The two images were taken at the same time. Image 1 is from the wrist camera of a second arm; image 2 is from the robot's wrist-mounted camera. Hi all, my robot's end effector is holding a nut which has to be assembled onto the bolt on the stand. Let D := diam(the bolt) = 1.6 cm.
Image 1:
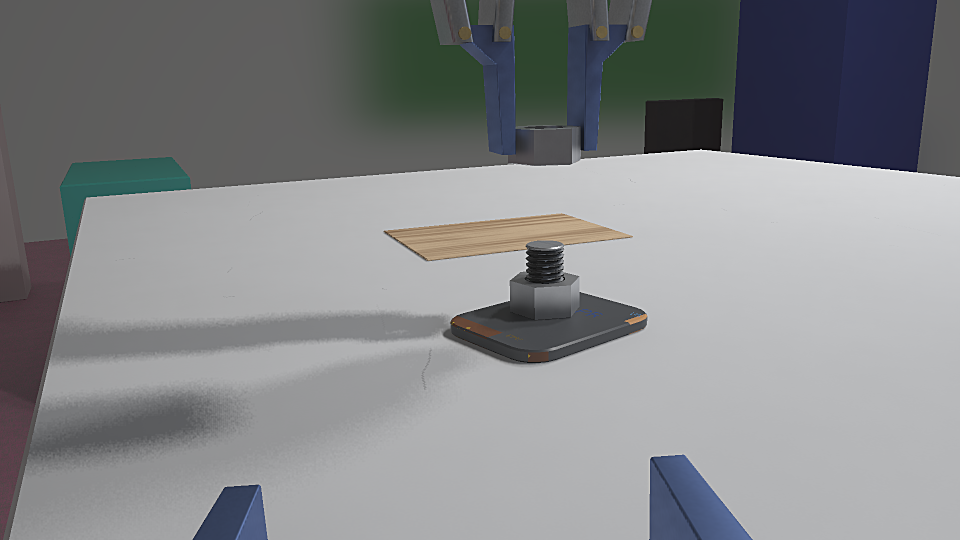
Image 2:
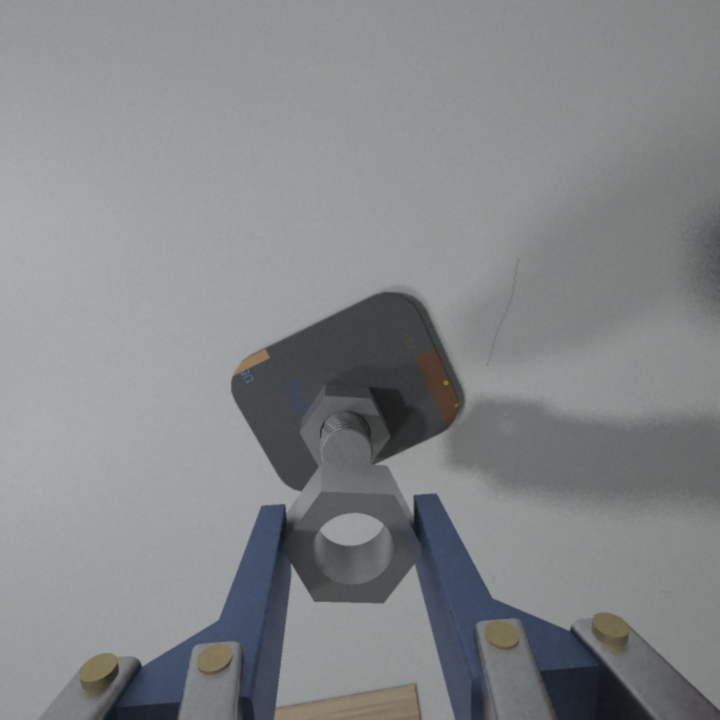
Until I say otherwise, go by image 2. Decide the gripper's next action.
It's lined up and straight, so slide it straight on.
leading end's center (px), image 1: (544, 162)
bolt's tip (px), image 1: (544, 244)
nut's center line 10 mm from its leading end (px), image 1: (544, 136)
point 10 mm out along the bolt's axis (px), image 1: (544, 219)
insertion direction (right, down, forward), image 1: [0.02, 0.97, 0.24]
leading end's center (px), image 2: (350, 514)
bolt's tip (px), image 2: (346, 453)
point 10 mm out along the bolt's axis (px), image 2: (347, 468)
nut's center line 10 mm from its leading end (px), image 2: (352, 539)
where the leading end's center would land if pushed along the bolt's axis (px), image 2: (346, 454)
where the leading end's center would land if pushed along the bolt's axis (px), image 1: (544, 243)
